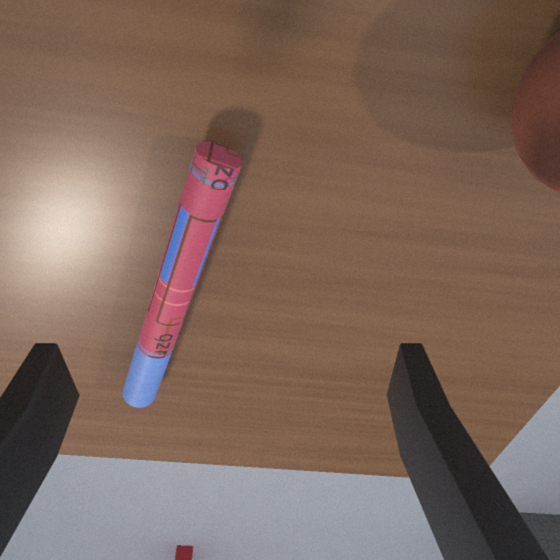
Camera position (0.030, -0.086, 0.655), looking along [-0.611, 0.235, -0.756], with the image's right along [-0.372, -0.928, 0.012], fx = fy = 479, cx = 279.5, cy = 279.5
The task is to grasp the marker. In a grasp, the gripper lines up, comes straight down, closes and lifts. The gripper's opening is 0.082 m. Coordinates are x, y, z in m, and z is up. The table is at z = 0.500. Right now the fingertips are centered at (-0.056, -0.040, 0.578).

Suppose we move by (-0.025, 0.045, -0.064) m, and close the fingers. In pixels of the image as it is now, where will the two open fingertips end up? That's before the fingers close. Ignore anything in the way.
(68, 308) and (269, 309)

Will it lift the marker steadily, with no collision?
No.

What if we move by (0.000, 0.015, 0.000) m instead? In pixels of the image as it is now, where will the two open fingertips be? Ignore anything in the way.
(20, 385) and (335, 384)

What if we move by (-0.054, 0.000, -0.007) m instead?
(180, 449) and (425, 448)

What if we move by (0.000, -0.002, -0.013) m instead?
(92, 329) and (391, 329)

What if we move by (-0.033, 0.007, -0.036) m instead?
(146, 350) and (376, 350)
